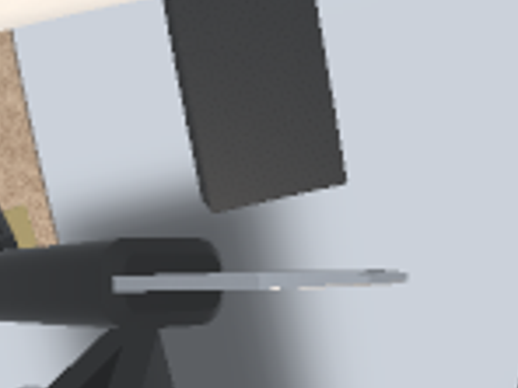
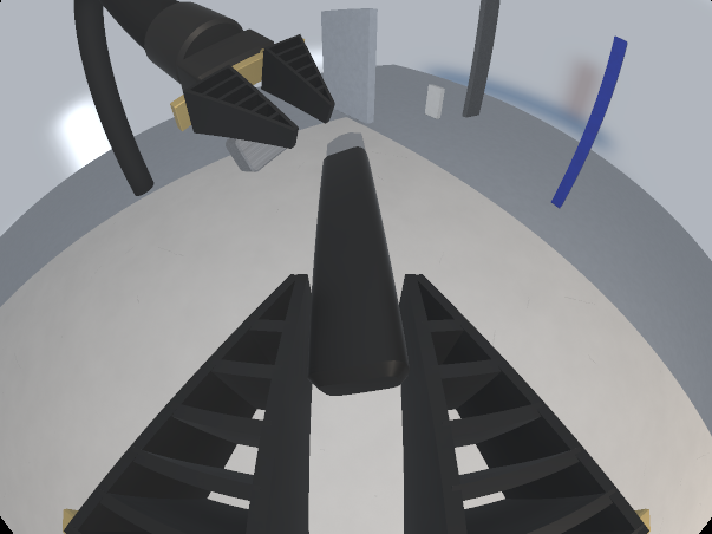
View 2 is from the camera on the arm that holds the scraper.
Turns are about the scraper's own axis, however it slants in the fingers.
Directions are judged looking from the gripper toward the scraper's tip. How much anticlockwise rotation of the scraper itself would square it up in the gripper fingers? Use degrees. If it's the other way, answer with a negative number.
-18
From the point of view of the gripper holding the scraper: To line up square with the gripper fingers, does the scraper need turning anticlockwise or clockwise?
Clockwise
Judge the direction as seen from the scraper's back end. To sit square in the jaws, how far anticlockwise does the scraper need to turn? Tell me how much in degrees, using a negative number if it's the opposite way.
-18
